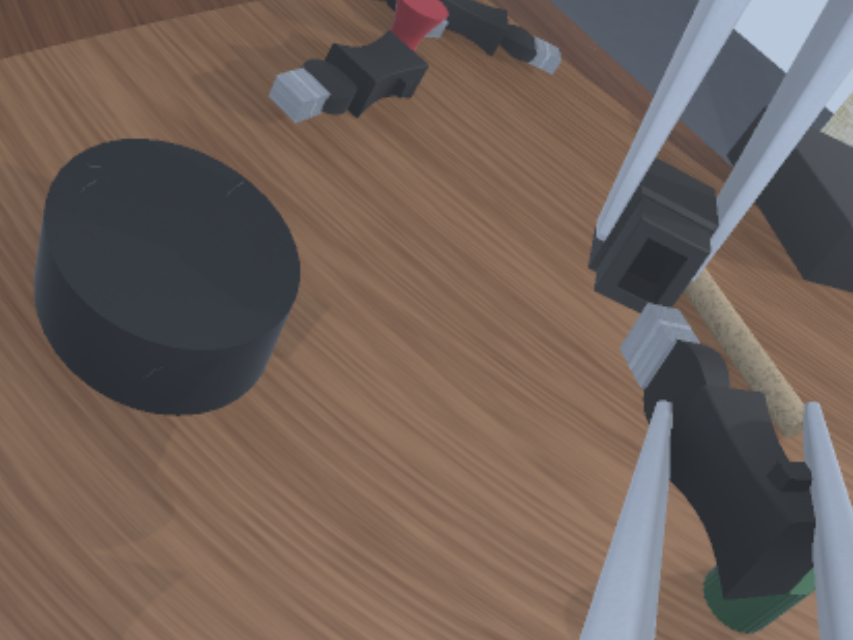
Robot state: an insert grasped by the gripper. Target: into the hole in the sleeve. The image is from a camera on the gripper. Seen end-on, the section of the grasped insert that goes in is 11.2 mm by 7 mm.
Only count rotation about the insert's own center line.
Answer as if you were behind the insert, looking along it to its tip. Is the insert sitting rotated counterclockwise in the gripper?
No
